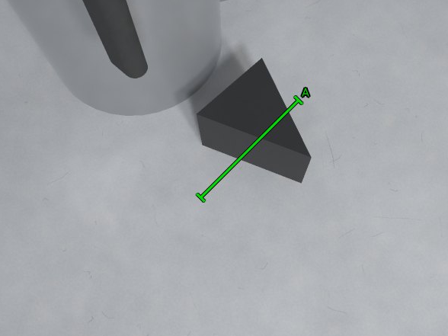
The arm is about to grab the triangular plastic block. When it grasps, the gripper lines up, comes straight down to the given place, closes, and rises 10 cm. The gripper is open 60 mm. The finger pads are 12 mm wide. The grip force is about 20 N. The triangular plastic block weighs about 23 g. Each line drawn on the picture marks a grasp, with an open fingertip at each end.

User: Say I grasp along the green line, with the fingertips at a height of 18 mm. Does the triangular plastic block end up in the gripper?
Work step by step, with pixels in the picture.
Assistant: Open fingertips: [200, 197] and [298, 100]
Way in: clear.
The fingers overlap it by 13 mm from their tips.
Width at the pads: 20 mm
Once gripped, the pads press on it about 25° from head-on.
Weight: about 23 g
Center of mass: [254, 125], 6 mm horizontally from the middle of where it's gripped
The pads can hold that.
Answer: Yes.
